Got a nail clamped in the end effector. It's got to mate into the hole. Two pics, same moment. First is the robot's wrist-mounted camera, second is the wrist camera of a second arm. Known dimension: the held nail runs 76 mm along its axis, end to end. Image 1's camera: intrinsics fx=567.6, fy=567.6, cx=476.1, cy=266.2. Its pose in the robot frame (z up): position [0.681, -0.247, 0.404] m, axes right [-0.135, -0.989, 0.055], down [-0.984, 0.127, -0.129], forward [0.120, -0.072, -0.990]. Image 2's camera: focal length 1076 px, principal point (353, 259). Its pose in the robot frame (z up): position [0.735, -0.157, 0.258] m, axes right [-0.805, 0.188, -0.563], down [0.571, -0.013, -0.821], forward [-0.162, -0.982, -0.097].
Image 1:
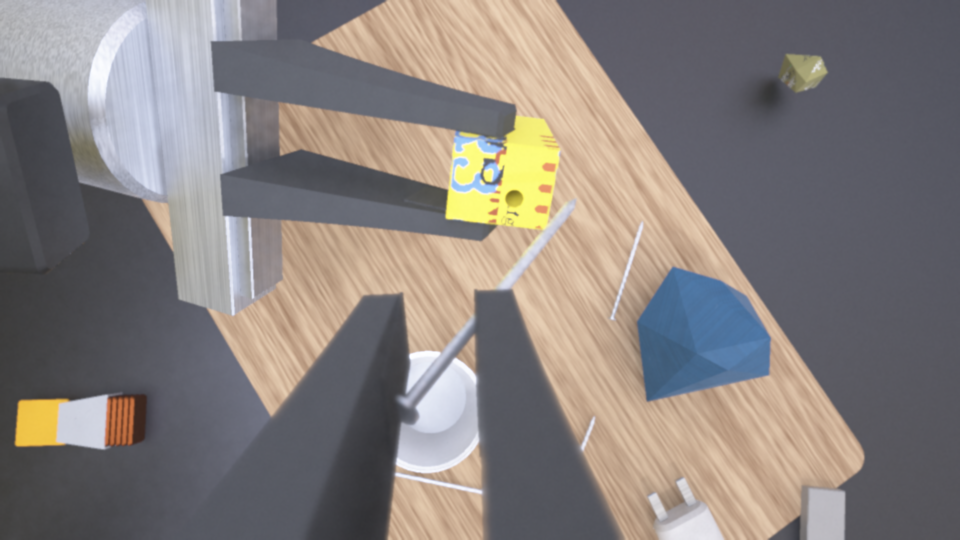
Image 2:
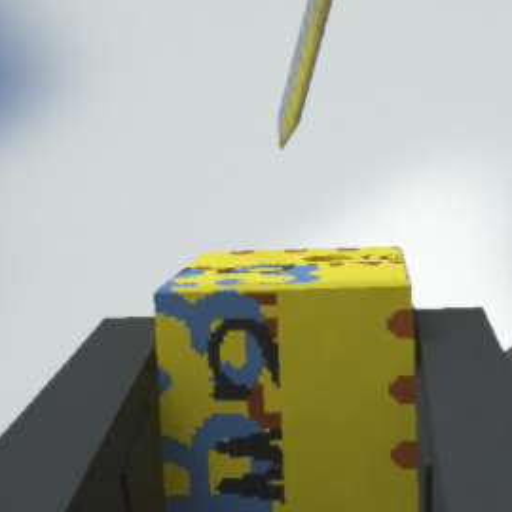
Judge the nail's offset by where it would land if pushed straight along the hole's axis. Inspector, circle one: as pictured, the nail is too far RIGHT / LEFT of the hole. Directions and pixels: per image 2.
Left
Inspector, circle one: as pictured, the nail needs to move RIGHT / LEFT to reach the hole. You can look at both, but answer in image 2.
Right
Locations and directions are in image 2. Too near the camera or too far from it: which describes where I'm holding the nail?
Too far from it.
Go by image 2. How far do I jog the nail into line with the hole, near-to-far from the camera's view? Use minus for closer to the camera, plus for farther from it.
-15.1 mm
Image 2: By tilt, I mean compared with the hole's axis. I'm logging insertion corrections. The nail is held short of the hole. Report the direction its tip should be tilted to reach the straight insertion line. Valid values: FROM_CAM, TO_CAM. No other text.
TO_CAM
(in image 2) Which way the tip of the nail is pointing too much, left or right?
It points too much to the left.
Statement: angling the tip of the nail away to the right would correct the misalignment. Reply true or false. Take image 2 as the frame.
true
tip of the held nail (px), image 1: (575, 198)
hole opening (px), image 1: (514, 198)
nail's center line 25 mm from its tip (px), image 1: (533, 250)
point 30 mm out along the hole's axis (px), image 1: (520, 238)
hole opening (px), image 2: (326, 258)
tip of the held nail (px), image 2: (280, 148)
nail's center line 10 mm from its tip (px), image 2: (300, 75)
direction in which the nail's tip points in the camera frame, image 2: [-0.26, 0.78, 0.57]
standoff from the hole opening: 11.7 mm
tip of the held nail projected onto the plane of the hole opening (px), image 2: (284, 245)
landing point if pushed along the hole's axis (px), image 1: (569, 185)
